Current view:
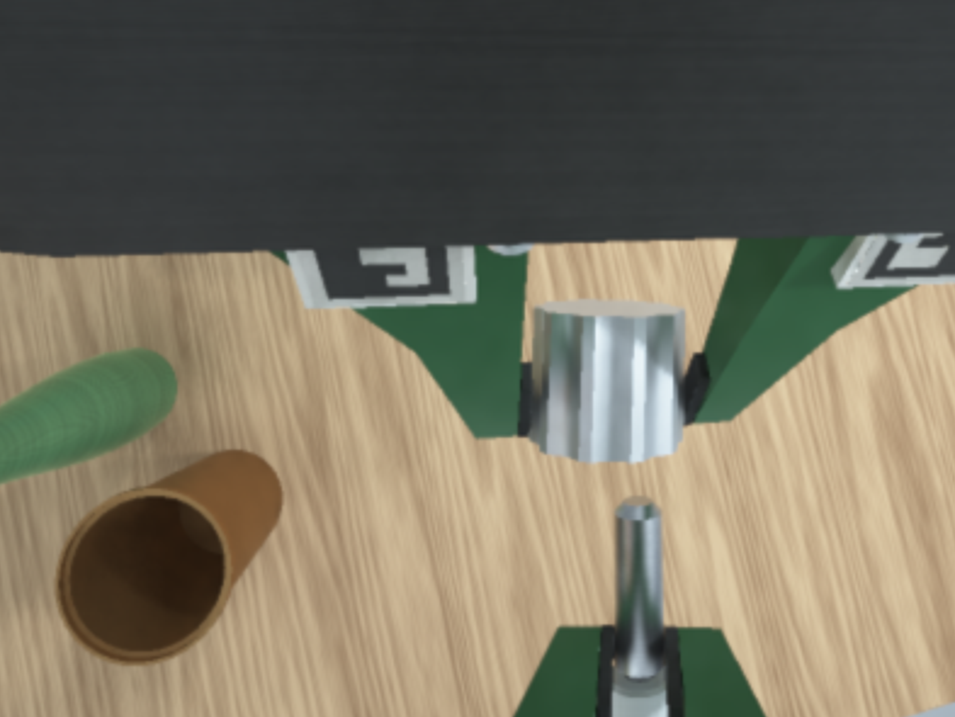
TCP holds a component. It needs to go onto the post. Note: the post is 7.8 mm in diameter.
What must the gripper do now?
Shift the component 0.0051 m right and 0.0055 m towards the camera. Then push it straight on.
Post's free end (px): (638, 500)
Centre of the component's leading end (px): (606, 439)
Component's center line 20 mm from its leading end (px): (609, 317)
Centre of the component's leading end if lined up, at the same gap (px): (637, 448)
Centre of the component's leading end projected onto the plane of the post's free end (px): (606, 489)
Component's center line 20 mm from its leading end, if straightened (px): (605, 317)
